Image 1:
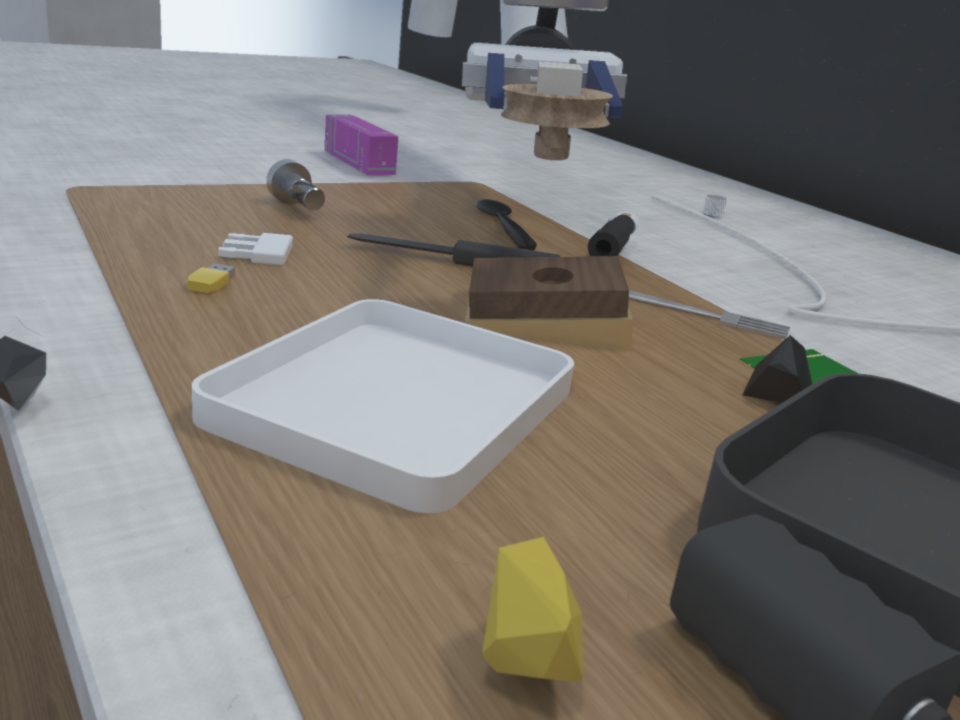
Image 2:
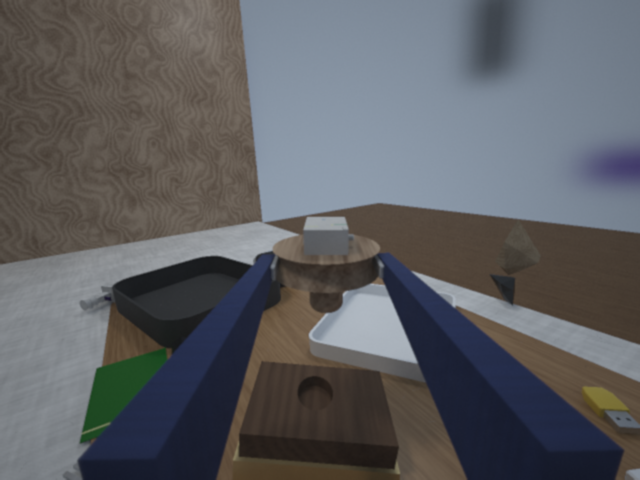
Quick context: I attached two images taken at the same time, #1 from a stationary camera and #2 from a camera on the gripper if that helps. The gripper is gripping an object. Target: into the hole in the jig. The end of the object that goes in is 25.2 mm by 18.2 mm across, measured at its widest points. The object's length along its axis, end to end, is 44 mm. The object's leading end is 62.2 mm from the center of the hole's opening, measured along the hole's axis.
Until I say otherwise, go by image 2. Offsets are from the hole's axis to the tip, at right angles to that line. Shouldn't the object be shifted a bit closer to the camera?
No

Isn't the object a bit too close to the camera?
Yes

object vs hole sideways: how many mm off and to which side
1 mm, right

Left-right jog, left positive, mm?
1 mm

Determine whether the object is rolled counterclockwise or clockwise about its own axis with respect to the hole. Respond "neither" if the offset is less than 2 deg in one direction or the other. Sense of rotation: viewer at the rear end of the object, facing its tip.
neither

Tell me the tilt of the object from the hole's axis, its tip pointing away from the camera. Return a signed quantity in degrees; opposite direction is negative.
0.9

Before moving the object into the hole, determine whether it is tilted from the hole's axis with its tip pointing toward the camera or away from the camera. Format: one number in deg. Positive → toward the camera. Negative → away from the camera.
-0.9
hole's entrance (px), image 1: [552, 275]
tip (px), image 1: [551, 156]
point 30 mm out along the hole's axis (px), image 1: [553, 220]
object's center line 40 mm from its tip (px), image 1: [559, 74]
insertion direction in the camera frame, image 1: [0.03, 0.92, 0.40]
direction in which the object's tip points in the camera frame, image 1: [-0.07, 0.92, 0.40]
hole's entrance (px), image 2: [315, 391]
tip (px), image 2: [326, 302]
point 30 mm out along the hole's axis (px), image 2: [319, 348]
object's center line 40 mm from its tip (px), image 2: [325, 230]
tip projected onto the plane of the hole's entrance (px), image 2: [316, 398]
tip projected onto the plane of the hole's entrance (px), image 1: [550, 272]
